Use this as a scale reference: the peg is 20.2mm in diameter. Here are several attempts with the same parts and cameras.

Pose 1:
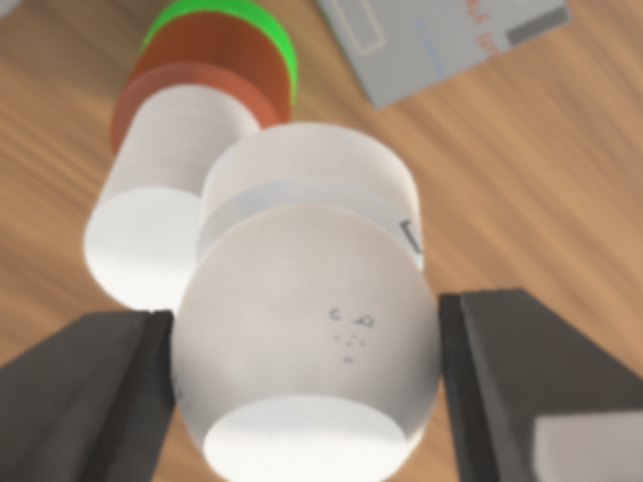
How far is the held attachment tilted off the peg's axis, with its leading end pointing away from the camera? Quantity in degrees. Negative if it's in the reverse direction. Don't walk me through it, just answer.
-10
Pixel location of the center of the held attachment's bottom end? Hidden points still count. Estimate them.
(311, 207)
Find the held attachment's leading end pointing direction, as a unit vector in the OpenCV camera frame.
[-0.05, -0.77, 0.63]

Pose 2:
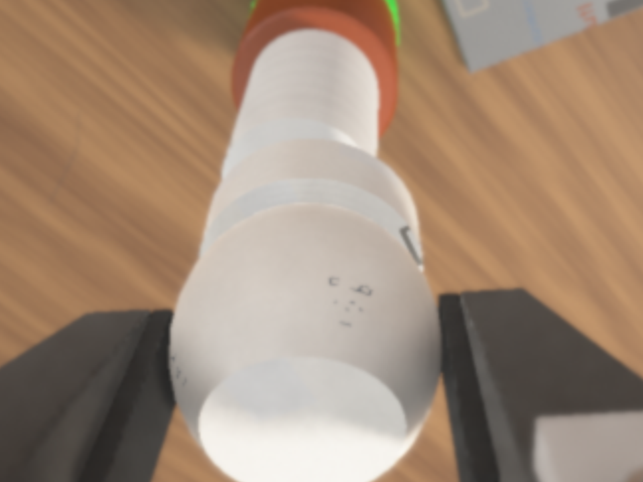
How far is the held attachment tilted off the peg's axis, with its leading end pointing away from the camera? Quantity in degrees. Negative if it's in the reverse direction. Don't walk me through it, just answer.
1
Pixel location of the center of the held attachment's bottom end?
(314, 231)
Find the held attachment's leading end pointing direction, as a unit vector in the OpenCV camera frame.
[-0.04, -0.64, 0.77]

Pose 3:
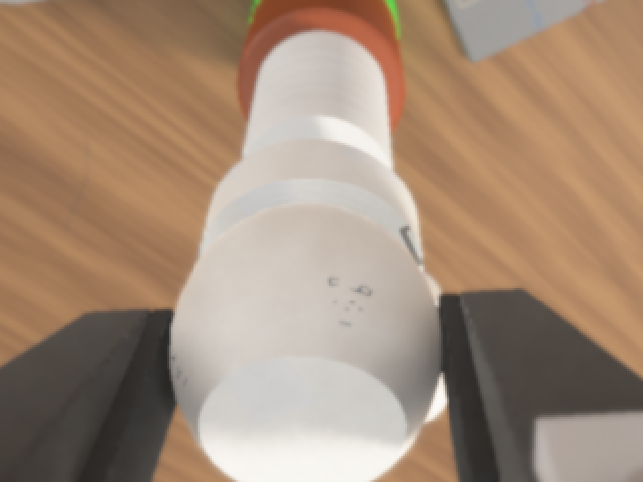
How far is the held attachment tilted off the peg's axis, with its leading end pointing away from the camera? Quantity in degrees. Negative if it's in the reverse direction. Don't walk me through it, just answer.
0
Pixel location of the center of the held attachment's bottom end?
(314, 231)
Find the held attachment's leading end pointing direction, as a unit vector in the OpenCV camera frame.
[-0.04, -0.64, 0.77]

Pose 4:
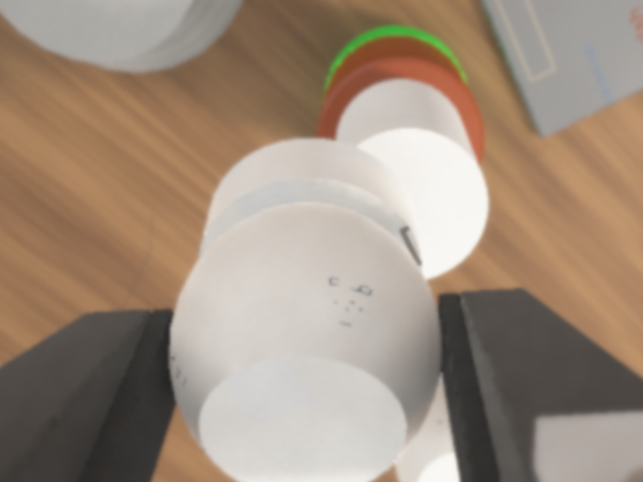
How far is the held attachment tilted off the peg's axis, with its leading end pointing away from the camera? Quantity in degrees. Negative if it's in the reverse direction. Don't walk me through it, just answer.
-12
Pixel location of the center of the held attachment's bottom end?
(314, 231)
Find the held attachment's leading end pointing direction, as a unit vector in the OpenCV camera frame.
[-0.04, -0.64, 0.77]

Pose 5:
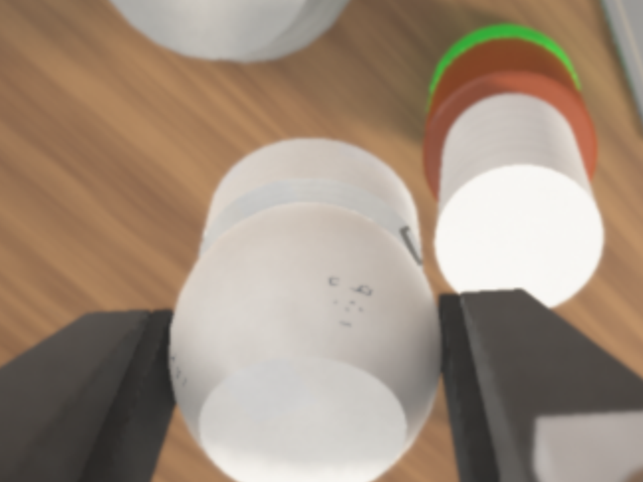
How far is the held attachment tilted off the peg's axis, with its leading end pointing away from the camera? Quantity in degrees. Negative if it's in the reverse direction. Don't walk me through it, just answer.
-7
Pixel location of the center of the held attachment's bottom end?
(314, 231)
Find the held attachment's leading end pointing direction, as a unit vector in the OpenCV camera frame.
[-0.04, -0.64, 0.77]

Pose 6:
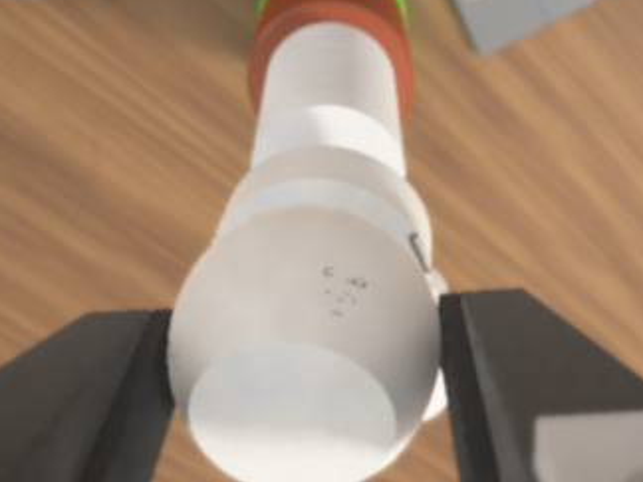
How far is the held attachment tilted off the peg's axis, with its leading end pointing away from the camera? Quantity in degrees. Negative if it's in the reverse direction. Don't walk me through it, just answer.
4
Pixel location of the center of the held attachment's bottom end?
(327, 239)
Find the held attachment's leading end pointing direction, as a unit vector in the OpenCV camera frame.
[0.04, -0.58, 0.81]

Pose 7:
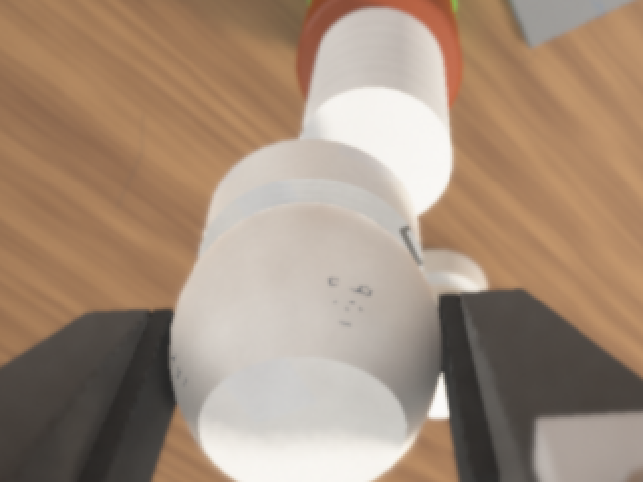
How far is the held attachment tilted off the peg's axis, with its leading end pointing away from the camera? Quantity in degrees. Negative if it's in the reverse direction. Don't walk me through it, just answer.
0
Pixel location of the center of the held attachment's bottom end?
(314, 231)
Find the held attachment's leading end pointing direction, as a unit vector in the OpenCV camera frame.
[-0.04, -0.64, 0.77]

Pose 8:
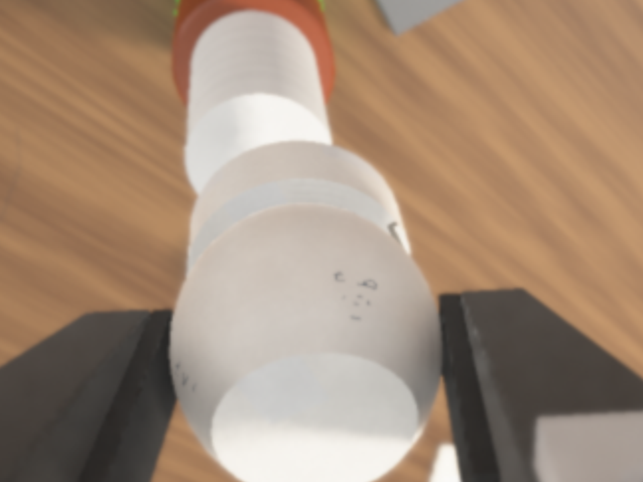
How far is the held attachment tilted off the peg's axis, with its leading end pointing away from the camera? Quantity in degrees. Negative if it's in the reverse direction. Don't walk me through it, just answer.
3
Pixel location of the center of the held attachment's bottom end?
(297, 233)
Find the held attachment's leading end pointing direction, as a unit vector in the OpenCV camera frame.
[-0.14, -0.62, 0.77]
